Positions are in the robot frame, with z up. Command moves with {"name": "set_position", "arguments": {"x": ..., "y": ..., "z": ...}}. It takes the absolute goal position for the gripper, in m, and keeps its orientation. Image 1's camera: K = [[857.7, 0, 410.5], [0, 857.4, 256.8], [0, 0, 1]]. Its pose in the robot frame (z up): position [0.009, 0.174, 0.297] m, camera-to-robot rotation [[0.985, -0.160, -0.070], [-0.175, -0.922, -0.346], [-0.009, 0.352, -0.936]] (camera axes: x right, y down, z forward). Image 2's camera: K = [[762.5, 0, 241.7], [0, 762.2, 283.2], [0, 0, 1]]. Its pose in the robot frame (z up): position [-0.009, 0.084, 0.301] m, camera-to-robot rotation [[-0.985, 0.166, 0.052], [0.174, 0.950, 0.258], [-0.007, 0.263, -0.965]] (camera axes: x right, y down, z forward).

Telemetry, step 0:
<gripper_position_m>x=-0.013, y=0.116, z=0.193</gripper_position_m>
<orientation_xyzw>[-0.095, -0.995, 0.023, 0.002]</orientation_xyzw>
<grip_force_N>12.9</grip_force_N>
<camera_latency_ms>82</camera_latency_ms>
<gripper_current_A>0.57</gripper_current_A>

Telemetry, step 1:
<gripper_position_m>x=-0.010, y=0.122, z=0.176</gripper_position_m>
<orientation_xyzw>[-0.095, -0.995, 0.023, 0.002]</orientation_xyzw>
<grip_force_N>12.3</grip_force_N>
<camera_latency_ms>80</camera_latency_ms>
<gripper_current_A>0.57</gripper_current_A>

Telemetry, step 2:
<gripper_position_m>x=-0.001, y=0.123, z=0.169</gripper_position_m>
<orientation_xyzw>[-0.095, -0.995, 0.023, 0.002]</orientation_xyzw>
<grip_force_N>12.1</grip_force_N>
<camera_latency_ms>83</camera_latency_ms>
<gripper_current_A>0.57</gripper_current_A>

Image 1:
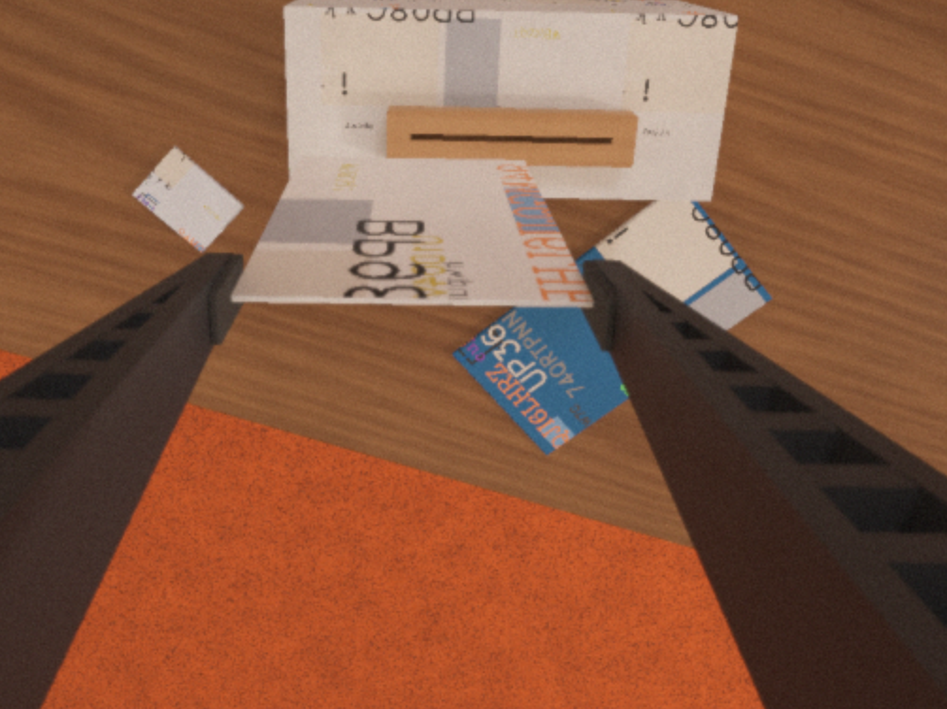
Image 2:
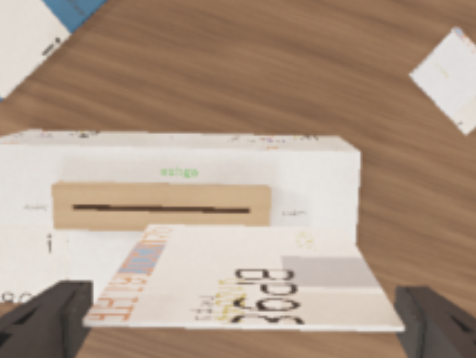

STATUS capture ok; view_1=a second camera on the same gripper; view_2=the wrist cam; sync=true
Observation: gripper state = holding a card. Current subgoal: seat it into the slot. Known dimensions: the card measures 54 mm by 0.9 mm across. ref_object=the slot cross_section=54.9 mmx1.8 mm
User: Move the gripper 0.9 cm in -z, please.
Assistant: {"name": "set_position", "arguments": {"x": -0.001, "y": 0.123, "z": 0.160}}

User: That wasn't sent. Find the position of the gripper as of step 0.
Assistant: x=-0.013, y=0.116, z=0.193
